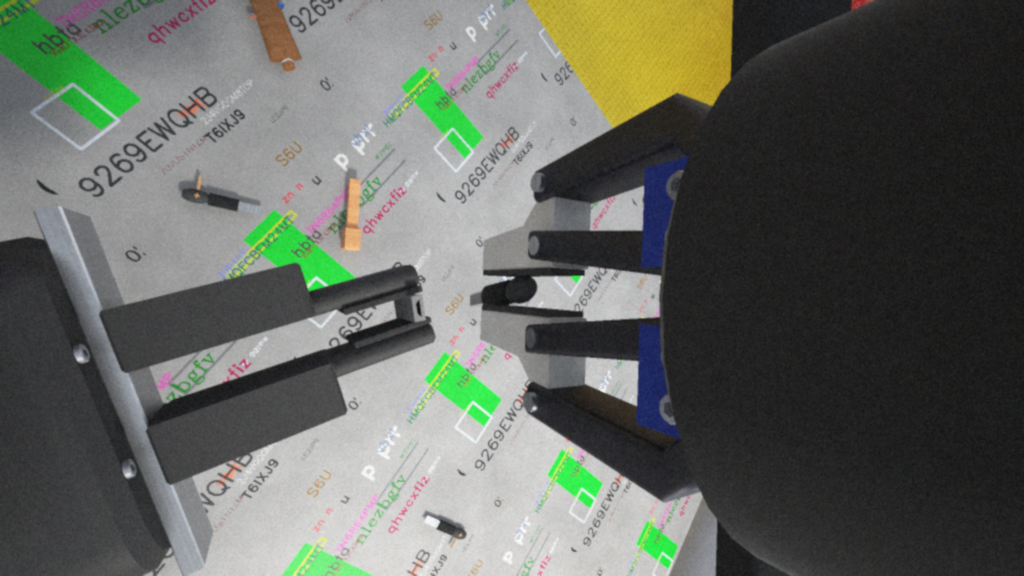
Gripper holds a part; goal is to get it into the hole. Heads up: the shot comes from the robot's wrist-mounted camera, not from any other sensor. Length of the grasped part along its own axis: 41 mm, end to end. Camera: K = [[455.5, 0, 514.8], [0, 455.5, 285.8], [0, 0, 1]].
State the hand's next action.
Swing the part's tail end 7° toward the bottom of the picture and 2° to the far side, pivoting on its tip. Turn it 11° counterclockwise, as seen from its tail end. Shift the part 5 mm toward the bottom of the picture and 12 mm to the near side. Then push it straight in.

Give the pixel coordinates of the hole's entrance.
(418, 308)

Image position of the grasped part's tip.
(470, 300)

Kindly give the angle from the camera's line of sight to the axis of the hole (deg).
20°

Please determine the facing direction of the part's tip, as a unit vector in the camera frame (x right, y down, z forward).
[-0.49, 0.12, 0.86]

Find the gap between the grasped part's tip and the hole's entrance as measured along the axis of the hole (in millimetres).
18 mm

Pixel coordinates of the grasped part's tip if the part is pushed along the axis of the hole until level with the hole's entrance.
(450, 299)

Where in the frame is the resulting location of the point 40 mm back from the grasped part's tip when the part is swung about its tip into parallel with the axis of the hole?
(534, 306)

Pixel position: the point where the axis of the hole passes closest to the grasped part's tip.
(436, 311)

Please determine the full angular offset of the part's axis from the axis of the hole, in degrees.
8°
